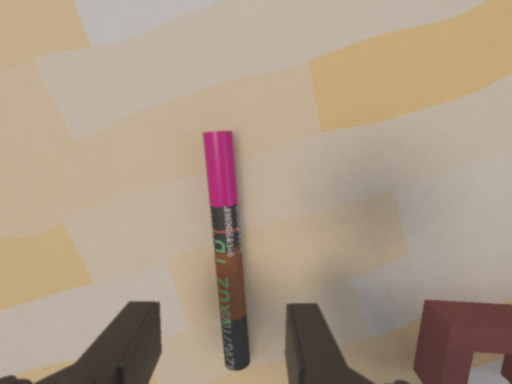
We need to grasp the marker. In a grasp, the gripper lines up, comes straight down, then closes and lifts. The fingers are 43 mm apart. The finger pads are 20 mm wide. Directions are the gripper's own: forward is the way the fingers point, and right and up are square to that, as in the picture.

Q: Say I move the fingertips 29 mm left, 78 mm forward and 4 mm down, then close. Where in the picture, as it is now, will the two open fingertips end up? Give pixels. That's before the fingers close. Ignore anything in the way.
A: (150, 254) and (224, 255)

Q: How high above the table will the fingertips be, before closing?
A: 6 mm

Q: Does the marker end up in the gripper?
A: No

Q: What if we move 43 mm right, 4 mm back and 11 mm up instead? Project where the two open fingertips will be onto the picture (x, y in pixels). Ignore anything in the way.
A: (286, 305) and (416, 307)

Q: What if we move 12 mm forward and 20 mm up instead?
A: (169, 260) and (283, 261)
